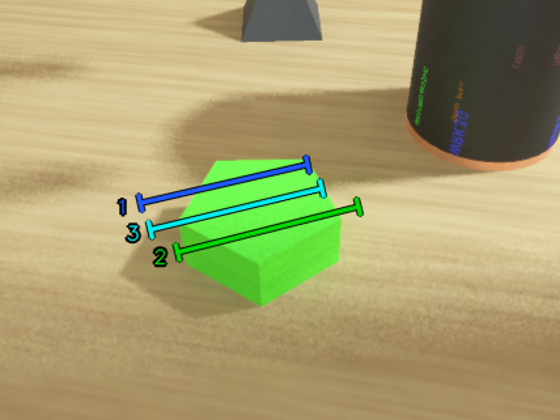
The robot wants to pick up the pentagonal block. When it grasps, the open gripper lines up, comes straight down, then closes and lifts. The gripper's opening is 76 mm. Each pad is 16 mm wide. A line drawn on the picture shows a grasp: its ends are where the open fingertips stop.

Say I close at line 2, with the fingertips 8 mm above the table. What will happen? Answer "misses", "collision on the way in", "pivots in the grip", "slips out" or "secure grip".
secure grip
